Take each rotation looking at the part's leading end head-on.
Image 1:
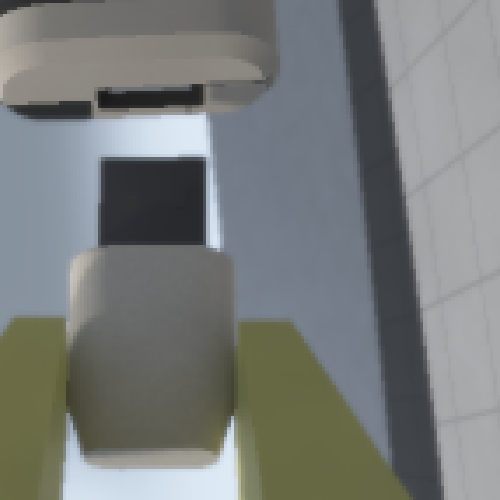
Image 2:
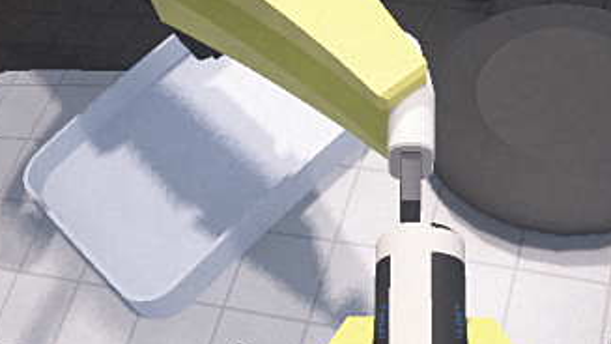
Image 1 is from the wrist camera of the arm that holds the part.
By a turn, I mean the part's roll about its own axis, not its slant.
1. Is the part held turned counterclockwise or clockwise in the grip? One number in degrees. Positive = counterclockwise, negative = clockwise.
-3

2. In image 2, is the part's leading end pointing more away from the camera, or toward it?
toward
